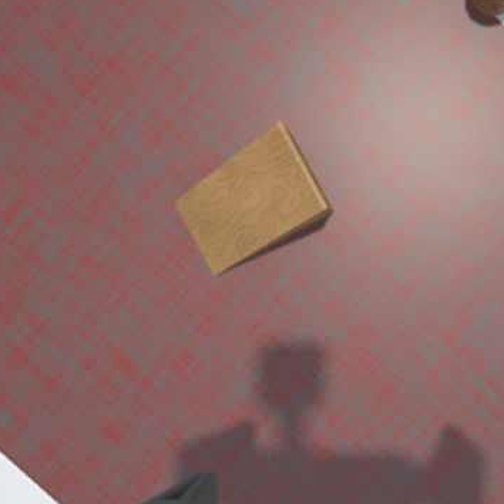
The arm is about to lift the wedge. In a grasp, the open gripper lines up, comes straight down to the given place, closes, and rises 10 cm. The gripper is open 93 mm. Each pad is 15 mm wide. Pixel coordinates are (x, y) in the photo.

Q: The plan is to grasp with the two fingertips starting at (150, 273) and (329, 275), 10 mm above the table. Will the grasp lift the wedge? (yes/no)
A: no
